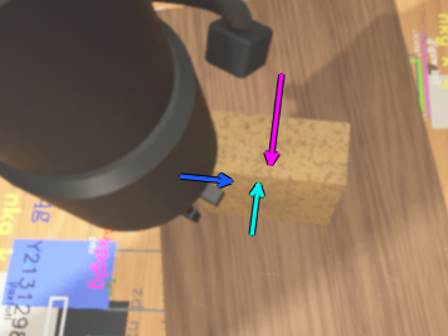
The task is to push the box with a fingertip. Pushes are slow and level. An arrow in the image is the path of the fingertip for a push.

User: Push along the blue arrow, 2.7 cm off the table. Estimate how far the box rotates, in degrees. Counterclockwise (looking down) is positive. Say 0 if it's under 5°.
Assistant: 0
